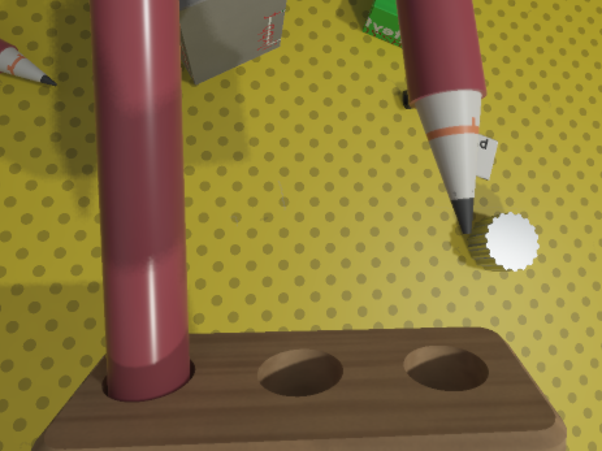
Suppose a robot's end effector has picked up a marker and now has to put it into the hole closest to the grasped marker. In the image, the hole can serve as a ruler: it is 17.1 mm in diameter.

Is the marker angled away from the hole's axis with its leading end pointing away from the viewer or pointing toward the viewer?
Toward
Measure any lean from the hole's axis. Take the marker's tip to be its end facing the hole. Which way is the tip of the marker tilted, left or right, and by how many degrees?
Right, 10 degrees
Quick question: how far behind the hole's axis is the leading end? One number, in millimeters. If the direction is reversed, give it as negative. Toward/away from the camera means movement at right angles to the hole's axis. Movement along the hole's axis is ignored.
-5.9
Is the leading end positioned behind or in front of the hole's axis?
In front
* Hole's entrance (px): (445, 366)
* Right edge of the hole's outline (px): (488, 371)
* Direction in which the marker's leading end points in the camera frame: [0.11, 0.98, -0.18]
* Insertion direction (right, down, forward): [-0.01, 0.99, 0.11]
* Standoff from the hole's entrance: 29.8 mm
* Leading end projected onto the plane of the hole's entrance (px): (462, 385)
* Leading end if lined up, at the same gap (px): (449, 224)
